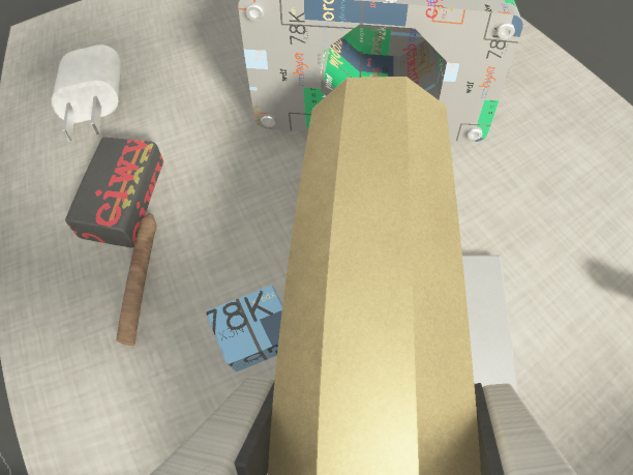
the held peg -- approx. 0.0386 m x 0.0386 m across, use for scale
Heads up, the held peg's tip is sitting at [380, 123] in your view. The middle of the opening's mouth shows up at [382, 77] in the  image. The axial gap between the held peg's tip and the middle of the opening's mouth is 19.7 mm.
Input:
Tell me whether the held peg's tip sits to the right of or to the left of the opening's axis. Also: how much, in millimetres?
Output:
Left, 0.2 mm

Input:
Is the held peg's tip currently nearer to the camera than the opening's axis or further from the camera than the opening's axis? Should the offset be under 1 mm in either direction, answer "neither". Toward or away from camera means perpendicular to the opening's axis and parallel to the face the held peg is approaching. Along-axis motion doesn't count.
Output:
Further

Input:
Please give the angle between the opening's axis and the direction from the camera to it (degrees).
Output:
40 degrees

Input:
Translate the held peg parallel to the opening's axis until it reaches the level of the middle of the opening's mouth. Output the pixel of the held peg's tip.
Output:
[381, 80]
